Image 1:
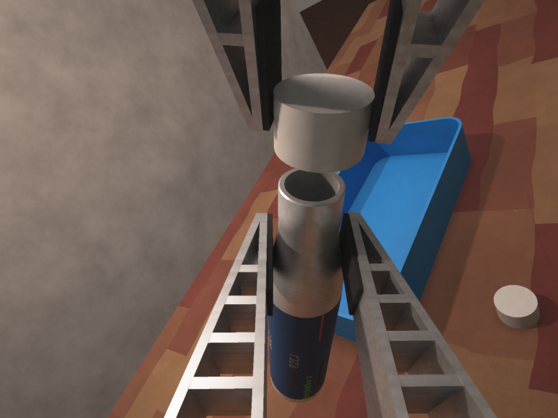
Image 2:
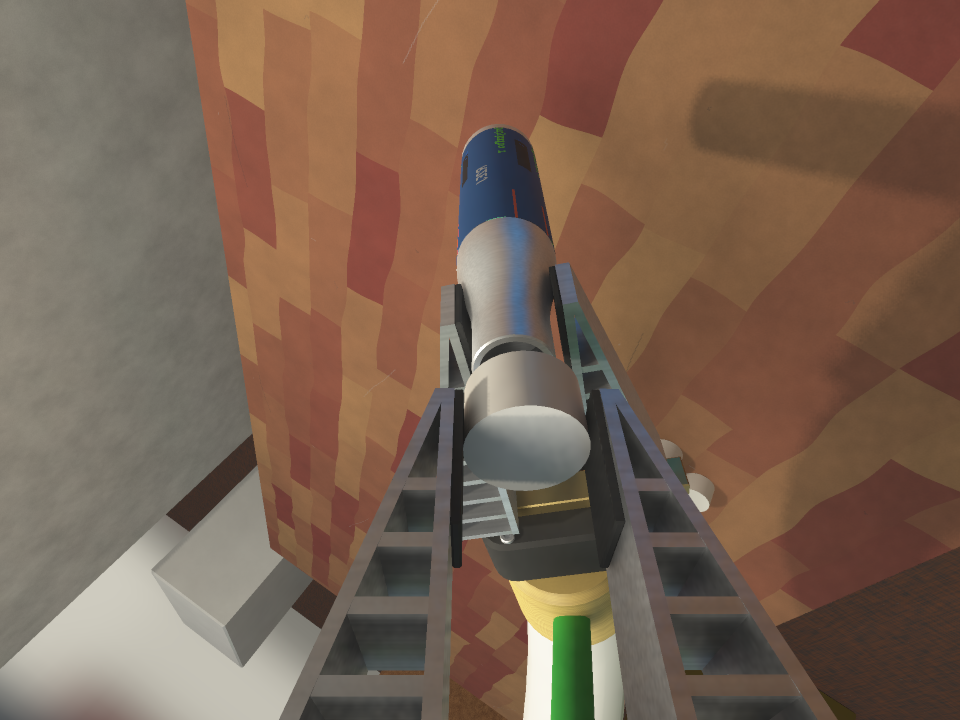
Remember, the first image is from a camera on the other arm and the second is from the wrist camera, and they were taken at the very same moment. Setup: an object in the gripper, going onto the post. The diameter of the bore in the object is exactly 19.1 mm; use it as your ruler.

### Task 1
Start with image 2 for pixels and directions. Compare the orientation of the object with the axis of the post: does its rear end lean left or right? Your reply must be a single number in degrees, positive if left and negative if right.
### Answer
0
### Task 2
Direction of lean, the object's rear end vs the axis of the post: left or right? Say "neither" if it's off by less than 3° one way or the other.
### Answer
neither
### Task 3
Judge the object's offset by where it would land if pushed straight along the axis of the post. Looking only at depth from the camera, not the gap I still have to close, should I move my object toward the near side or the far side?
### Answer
Toward the far side.
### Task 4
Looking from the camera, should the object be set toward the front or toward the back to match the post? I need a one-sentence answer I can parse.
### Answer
It should be set toward the back.
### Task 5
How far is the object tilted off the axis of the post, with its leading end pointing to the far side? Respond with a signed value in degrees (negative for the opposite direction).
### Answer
0
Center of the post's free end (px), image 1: [311, 184]
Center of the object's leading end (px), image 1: [318, 148]
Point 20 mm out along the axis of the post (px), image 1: [317, 113]
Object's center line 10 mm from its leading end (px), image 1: [321, 110]
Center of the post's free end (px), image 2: [514, 369]
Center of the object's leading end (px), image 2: [521, 394]
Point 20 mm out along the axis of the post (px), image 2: [519, 440]
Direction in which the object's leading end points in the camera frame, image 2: [0.00, -0.64, 0.77]
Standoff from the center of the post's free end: 10 mm
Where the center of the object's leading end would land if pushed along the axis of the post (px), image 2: [518, 361]
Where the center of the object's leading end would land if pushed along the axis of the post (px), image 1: [316, 179]
